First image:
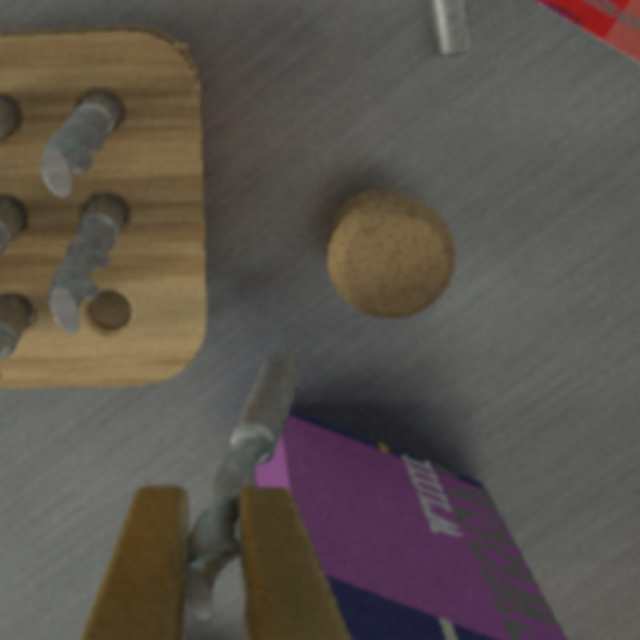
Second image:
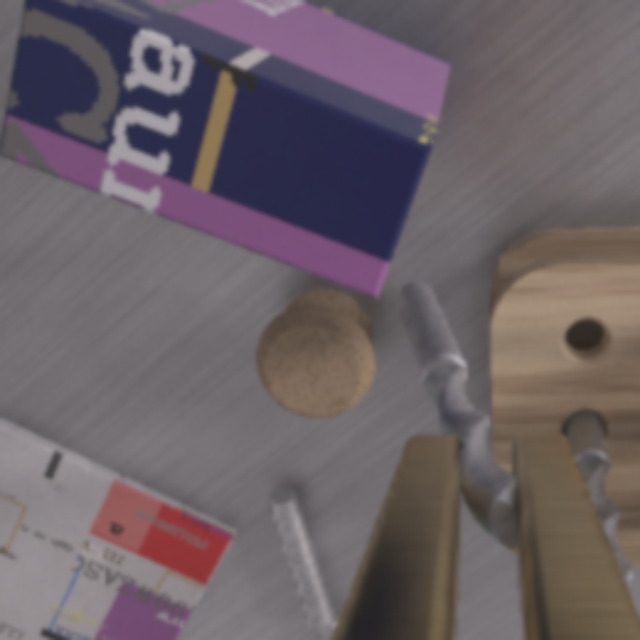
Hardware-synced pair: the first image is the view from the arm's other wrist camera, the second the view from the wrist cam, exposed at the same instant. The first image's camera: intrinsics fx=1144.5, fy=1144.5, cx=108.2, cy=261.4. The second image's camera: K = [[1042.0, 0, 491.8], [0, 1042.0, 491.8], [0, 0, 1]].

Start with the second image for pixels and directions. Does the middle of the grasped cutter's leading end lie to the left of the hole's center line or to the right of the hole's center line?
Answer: left
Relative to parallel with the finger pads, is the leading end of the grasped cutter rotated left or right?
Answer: left
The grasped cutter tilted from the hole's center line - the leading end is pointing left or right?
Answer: left
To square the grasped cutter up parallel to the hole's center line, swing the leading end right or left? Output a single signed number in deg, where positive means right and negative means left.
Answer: 10.6
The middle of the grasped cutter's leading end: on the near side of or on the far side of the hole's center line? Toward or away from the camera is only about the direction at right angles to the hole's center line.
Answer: near side
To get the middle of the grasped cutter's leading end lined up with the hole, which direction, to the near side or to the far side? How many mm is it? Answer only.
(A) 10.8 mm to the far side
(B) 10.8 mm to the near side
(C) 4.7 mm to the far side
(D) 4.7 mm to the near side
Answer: A
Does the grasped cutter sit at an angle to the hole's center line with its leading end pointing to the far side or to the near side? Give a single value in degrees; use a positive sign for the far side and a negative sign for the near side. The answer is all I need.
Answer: -1.1
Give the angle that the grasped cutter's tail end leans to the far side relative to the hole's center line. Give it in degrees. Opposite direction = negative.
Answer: 1.1
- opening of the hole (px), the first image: x=109, y=312
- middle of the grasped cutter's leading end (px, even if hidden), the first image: x=281, y=369
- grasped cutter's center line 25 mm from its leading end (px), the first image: x=261, y=422
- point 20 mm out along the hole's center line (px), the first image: x=99, y=348
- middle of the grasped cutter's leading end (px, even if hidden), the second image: x=414, y=299
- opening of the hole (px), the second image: x=585, y=340
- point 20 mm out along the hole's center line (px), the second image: x=596, y=383
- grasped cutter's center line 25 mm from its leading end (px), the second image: x=436, y=352
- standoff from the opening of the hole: 4.3 mm
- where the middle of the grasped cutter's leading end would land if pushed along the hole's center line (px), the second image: x=416, y=291
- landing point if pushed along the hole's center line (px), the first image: x=280, y=361
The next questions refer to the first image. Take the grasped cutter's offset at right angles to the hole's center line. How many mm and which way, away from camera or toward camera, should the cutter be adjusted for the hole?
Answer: 8.1 mm toward the camera.
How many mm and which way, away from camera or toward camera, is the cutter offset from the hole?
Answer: 8.1 mm away from the camera.
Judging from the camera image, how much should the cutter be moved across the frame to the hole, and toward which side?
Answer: 30.5 mm toward the left
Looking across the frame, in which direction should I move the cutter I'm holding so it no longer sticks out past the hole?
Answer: To the left.
